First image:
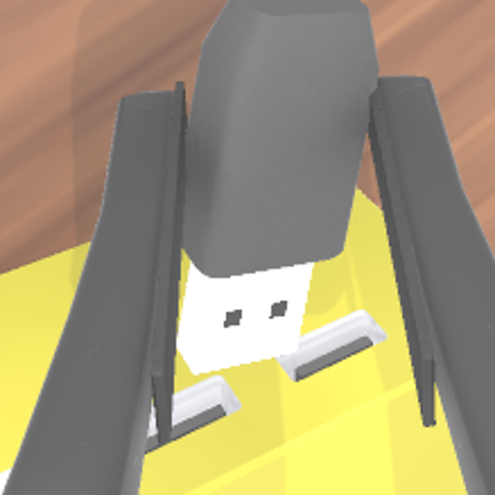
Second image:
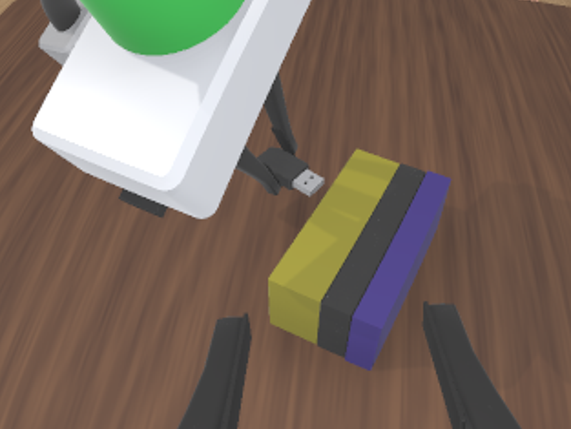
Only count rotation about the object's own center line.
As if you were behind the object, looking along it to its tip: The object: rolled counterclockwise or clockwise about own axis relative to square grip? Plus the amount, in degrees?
Counterclockwise, 28.0 degrees
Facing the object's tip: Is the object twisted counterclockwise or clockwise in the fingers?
Clockwise
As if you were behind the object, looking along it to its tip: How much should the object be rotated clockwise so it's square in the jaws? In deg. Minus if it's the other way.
28.0
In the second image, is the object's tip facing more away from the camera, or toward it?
Toward
